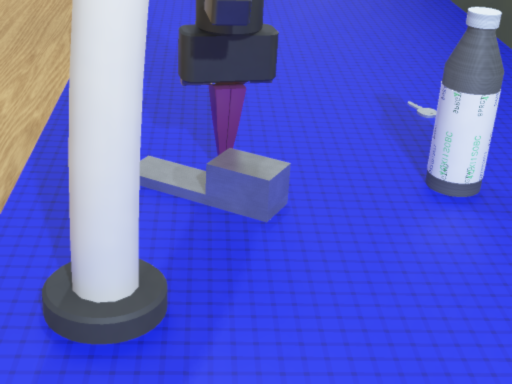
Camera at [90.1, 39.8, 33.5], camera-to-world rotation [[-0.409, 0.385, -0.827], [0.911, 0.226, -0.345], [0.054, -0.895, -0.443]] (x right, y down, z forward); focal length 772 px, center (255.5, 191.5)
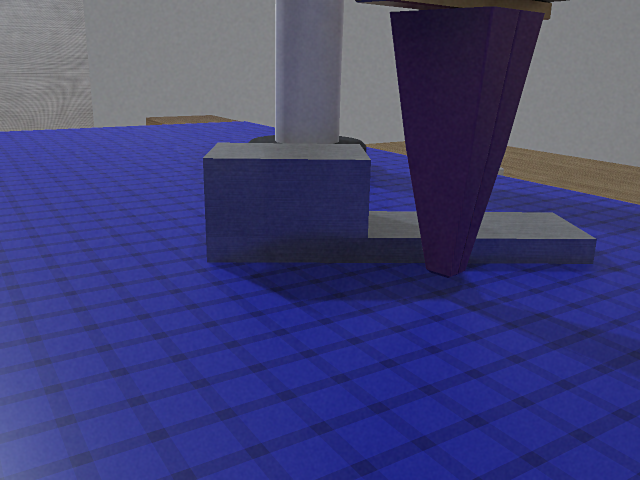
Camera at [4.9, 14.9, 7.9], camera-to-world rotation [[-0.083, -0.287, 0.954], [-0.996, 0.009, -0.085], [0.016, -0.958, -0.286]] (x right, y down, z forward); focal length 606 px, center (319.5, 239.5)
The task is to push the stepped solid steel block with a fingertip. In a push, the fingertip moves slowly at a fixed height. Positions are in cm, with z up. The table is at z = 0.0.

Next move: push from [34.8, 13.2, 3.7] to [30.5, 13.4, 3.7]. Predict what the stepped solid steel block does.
It slides, and turns counterclockwise by about 15° (seen from above).
